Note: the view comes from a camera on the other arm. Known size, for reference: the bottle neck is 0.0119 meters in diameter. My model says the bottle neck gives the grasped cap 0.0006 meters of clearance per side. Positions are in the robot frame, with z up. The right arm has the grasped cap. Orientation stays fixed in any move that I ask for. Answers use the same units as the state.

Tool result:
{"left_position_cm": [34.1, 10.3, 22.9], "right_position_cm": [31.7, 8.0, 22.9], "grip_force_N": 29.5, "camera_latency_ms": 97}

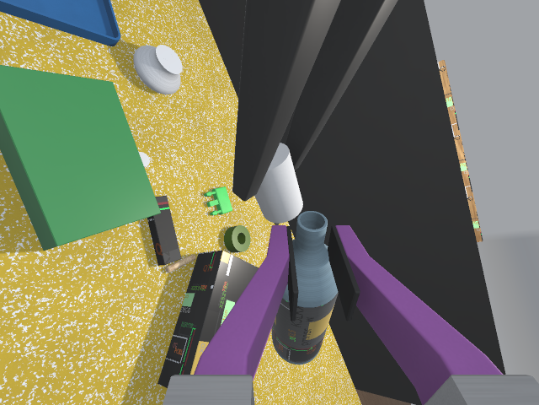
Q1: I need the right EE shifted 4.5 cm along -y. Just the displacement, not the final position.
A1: [0.0, -4.5, 0.0]
